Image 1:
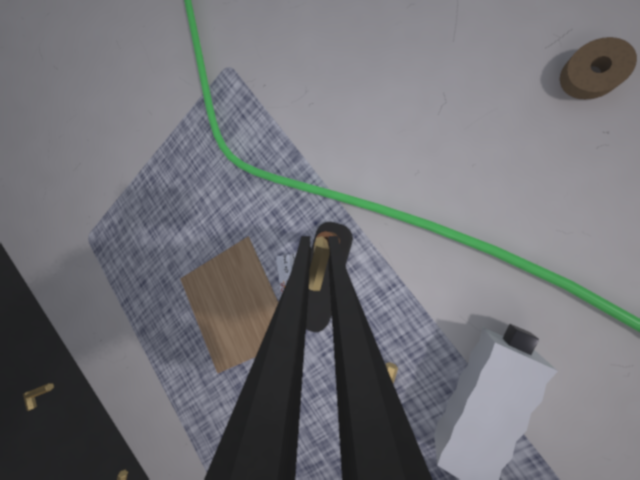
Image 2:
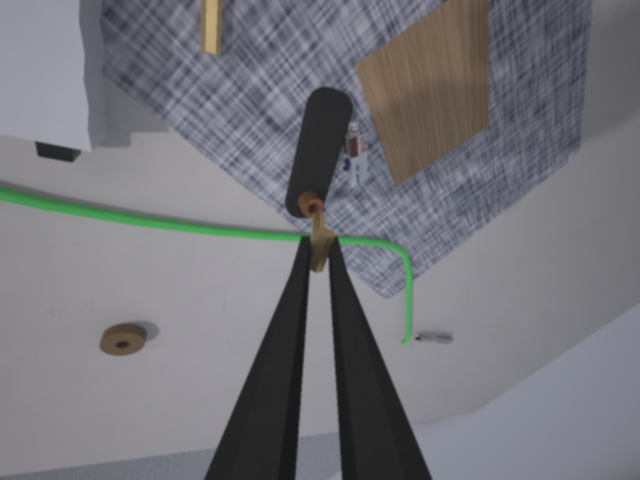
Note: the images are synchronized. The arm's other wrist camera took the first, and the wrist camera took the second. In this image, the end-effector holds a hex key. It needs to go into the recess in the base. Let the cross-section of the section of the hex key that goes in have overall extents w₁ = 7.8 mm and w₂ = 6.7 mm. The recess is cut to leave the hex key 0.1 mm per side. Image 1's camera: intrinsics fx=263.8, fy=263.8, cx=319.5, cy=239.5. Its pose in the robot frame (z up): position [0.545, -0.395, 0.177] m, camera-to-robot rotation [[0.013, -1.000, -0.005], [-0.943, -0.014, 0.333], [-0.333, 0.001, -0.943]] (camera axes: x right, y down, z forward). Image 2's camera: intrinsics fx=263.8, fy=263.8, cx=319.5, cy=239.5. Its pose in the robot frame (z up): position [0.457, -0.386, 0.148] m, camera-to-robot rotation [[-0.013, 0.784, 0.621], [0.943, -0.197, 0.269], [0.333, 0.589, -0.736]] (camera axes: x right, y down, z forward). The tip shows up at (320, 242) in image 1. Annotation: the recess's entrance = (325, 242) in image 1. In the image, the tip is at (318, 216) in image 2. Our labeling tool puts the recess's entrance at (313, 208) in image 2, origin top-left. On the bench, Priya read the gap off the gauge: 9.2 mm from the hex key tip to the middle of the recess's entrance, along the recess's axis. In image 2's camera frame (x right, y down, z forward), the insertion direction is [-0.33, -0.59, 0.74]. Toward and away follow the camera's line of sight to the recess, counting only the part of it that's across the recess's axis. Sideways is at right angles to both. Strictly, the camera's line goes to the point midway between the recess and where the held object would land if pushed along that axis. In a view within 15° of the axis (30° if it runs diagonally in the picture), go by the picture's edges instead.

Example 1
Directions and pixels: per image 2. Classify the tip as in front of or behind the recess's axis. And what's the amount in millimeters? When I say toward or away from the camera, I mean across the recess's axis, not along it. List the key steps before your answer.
Image 2: tip at (318, 216), recess at (313, 208)
Image 1: tip at (320, 242), recess at (325, 242)
Let g be the gap along the axis, d the offset away from image 2's camera, and s the offset to the right in image 2
s ≈ -0.1 mm
In image 2 it looks 5.4 mm out along the axis: 0.59 g + 0.81 d = 5.4
In image 1 it looks -0.1 mm across the axis (down is positive): -0.91 d + 0.41 s = -0.1
Solving: g = 9.1 mm, d = 0.1 mm
Answer: Behind, 0.1 mm

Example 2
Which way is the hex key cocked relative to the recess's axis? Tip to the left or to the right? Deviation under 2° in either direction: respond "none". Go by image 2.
Right

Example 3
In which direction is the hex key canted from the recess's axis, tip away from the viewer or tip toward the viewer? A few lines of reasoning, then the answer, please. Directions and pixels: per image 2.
Tip at (318, 216)
30 mm back along its center line: (317, 244)
If it were straight, that would be at (337, 248)
The difference has a component of 10.9 px toward the viewer
At about 1.43 px/mm, that's 10.9 / 1.43 = 7.6 mm
Its rear end leans asin(7.6 / 30) = 15° that way, so its tip points away from the viewer
Answer: Away
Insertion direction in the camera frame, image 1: [0.33, 0.00, 0.94]
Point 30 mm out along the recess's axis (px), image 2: (331, 237)
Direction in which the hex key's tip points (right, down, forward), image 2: [0.00, -0.53, 0.85]
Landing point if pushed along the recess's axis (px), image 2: (313, 209)
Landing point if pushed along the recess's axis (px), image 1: (325, 242)
